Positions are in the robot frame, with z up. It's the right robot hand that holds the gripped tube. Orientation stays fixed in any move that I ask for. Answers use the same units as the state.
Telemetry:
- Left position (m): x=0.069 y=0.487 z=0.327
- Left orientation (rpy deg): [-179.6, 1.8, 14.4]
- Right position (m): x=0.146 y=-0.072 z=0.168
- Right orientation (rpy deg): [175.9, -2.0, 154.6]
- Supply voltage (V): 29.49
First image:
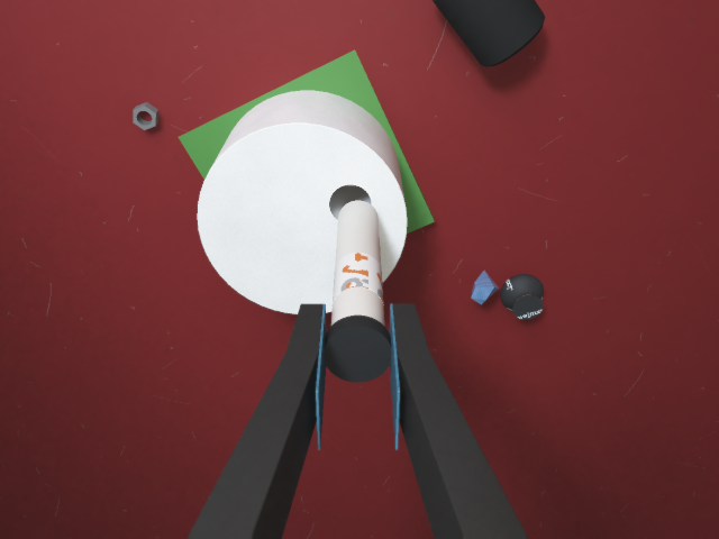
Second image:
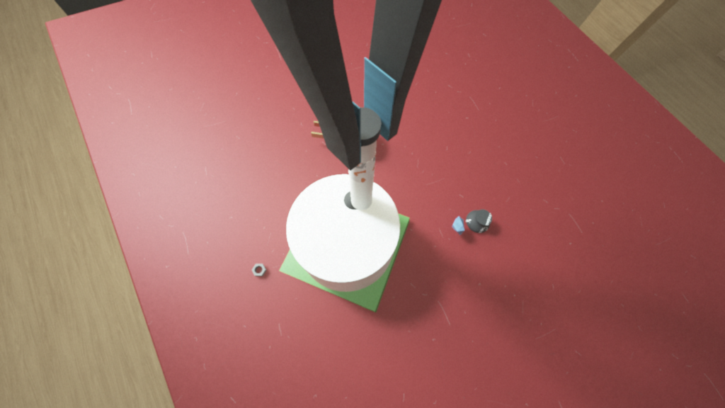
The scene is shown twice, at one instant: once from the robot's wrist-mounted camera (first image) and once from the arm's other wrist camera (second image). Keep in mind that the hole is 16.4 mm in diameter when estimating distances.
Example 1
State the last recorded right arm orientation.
[175.9, -2.0, 154.6]
